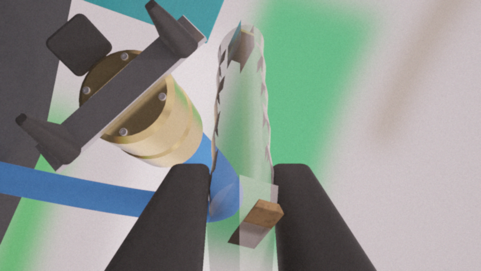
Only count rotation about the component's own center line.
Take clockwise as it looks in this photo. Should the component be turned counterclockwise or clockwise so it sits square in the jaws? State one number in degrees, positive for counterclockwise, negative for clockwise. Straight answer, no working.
+24

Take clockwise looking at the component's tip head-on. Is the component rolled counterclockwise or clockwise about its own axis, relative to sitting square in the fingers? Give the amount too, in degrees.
Counterclockwise, 24°

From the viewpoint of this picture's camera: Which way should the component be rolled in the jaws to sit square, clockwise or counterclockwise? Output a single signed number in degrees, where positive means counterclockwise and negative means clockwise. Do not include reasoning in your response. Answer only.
+24
